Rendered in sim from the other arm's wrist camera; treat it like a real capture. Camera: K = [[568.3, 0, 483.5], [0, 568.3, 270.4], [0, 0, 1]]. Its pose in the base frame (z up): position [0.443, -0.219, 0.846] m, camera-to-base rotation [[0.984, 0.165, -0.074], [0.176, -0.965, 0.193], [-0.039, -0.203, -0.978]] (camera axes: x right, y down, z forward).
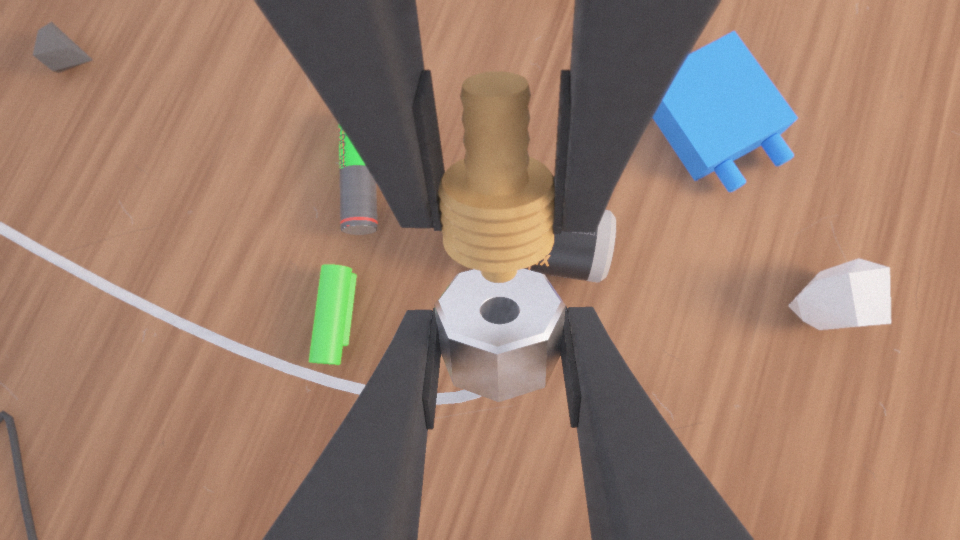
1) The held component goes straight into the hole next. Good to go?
Yes. It's lined up and straight, so guide it straight in.
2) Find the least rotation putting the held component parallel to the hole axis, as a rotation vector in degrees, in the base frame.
[0, 0, 0]
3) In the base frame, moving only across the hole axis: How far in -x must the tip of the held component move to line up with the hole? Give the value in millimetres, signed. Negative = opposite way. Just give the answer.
0
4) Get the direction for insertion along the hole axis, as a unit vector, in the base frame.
[0.11, -0.61, -0.78]
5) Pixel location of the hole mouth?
(499, 309)
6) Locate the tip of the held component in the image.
(499, 271)
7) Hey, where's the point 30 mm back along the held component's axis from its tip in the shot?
(496, 129)
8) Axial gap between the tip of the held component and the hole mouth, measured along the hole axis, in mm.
10 mm
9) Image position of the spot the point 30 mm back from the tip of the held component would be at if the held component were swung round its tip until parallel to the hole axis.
(495, 129)
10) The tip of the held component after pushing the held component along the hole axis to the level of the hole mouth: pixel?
(499, 309)
